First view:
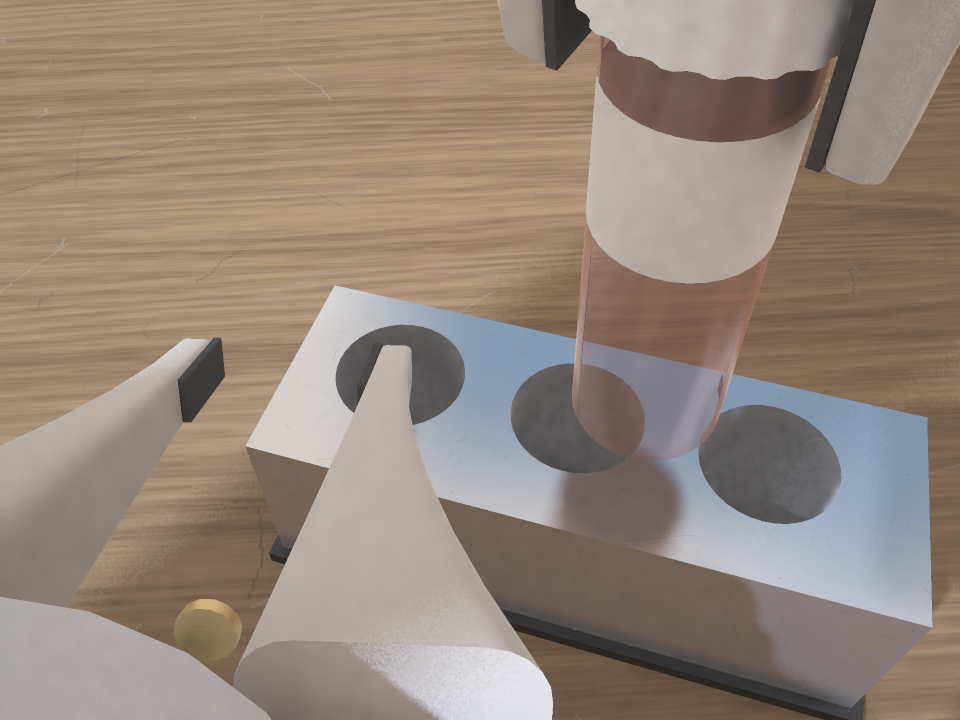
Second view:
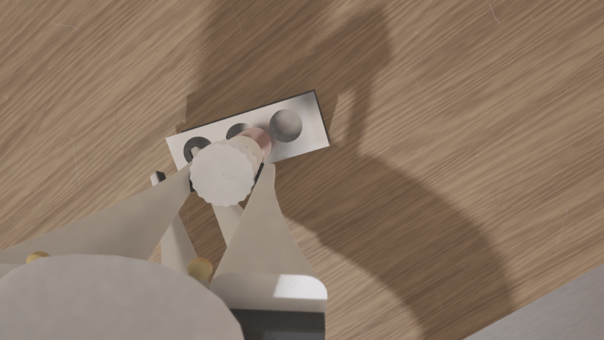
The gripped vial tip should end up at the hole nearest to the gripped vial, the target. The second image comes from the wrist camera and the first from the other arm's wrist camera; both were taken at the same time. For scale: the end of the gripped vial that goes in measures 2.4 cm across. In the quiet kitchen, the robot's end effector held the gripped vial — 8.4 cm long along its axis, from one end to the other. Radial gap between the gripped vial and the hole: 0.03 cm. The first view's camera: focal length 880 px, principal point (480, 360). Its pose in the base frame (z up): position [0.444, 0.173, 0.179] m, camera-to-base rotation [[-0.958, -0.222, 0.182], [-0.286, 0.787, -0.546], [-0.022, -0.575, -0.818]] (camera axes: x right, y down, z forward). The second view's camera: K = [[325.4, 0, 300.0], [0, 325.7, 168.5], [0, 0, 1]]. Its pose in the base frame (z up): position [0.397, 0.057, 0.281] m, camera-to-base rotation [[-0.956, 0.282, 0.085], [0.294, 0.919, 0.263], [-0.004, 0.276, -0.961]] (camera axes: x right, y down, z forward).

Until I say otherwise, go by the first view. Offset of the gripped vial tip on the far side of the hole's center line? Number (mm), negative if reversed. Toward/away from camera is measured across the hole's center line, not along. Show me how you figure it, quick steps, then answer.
The first view: tip at (644, 401), hole at (577, 415)
The second view: tip at (254, 143), hole at (242, 139)
Let g be the gap along the axis, d the offset away from the first view's camera, and s the offset to the right in the first view
s ≈ 10.8 mm
In the first view it looks 4.0 mm out along the axis: 0.59 g + 0.81 d - 0.05 s = 4.0
In the second view it looks 7.2 mm across the axis (down is positive): -0.98 d + 0.19 s = 7.2
Solving: g = 14.9 mm, d = -5.3 mm
Answer: -5.3

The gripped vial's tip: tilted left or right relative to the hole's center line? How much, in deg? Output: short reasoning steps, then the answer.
Tip at (644, 401)
50 mm back along its center line: (690, 162)
If it were straight, that would be at (704, 156)
The difference has a component of 12.4 px left
At about 8.45 px/mm, that's 12.4 / 8.45 = 1.5 mm
Its tail end leans asin(1.5 / 50) = 2° that way, so its tip points right
Answer: right, 2 deg

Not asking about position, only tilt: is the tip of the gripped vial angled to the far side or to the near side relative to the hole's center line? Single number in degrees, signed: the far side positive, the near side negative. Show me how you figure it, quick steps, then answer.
Tip at (644, 401)
50 mm back along its center line: (690, 162)
If it were straight, that would be at (704, 156)
The difference has a component of 7.9 px to the near side
At about 5.15 px/mm, that's 7.9 / 5.15 = 1.5 mm
Its tail end leans asin(1.5 / 50) = 2° that way, so its tip points to the far side
Answer: 2

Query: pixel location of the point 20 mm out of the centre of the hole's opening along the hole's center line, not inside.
(587, 345)

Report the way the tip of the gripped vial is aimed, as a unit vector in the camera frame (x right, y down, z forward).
[0.04, 0.61, 0.79]

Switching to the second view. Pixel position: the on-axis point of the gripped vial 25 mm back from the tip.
(247, 150)

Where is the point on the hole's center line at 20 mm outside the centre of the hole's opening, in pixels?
(236, 143)

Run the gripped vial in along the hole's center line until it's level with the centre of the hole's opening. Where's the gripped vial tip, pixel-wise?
(257, 141)

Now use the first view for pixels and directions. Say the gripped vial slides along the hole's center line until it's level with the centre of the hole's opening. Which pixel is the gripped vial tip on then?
(632, 450)

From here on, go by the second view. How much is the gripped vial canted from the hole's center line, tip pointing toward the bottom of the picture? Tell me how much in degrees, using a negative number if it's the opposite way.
-2
